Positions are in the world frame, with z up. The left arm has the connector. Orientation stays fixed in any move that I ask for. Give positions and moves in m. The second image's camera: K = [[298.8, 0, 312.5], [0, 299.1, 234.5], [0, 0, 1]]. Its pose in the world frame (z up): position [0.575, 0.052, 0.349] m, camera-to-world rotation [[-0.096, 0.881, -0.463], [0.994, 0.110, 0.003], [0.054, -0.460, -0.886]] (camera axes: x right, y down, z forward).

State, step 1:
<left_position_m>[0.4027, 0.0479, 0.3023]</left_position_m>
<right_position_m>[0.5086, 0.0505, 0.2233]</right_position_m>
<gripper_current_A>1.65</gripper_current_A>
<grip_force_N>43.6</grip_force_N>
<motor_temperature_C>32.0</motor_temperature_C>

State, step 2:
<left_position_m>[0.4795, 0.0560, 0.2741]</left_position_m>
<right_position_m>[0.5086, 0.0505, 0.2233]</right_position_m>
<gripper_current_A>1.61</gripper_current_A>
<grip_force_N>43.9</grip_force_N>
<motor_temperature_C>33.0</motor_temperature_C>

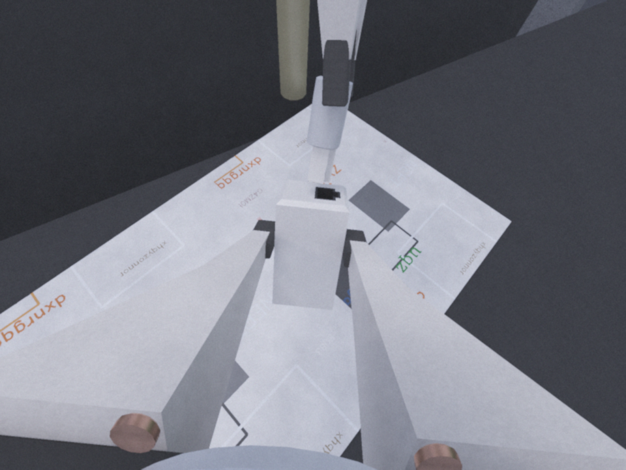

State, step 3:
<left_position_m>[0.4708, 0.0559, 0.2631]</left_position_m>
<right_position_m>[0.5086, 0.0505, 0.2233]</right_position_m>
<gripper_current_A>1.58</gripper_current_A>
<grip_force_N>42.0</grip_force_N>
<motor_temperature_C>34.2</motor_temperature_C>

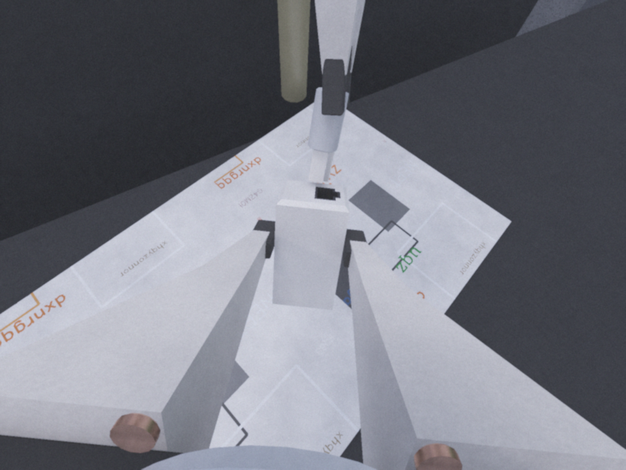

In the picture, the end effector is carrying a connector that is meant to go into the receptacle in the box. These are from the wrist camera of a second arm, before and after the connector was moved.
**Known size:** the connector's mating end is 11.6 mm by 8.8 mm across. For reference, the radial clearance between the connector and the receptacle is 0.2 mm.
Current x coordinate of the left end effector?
0.4708

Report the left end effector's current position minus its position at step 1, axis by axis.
[0.0681, 0.0080, -0.0392]
